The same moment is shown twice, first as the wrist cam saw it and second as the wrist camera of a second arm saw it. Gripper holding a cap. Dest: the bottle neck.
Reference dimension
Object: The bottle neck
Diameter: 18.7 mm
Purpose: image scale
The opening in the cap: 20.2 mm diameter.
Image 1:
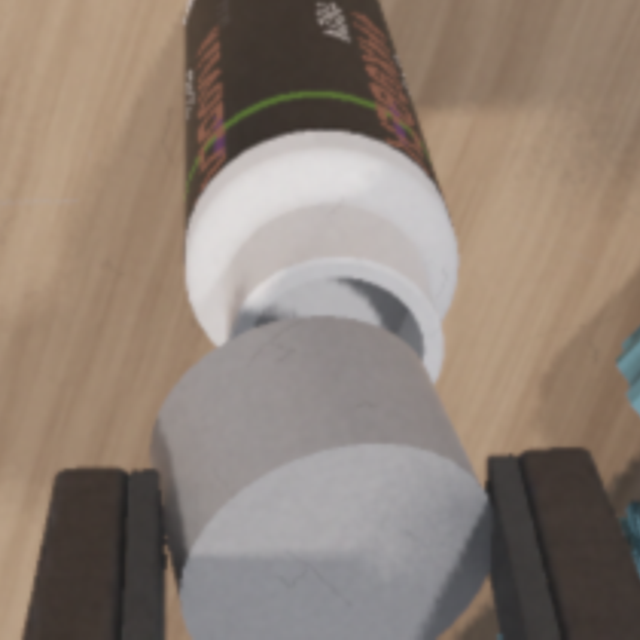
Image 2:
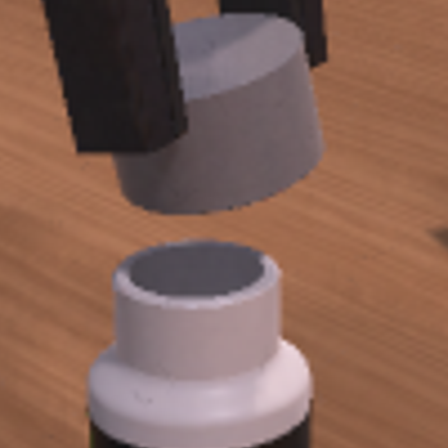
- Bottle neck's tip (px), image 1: (335, 354)
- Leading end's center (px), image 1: (293, 431)
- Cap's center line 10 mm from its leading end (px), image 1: (327, 531)
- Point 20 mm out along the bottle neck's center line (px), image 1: (361, 519)
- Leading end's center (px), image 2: (222, 166)
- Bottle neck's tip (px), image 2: (195, 270)
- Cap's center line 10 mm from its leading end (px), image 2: (203, 85)
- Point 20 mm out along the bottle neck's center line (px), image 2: (191, 100)
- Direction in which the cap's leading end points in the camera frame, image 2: [0.18, 0.78, 0.60]
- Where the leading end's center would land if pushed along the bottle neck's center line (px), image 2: (223, 258)
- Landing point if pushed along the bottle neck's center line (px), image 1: (284, 346)
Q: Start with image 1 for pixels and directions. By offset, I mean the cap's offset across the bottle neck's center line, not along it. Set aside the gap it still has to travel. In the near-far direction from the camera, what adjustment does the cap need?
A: Move it farther from the camera.
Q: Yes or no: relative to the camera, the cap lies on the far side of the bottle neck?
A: No
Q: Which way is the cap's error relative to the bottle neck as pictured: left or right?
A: Left
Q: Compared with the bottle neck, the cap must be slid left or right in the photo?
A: Right
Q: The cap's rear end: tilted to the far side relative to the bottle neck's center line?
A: Yes
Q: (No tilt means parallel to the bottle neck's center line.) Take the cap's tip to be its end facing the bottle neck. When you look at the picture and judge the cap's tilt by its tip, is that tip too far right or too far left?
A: The tip is too far left.
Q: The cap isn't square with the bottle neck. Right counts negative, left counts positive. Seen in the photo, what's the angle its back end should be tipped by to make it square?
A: 9°
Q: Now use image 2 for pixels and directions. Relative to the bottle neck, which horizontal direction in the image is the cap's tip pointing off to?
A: Right
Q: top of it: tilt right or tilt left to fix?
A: right
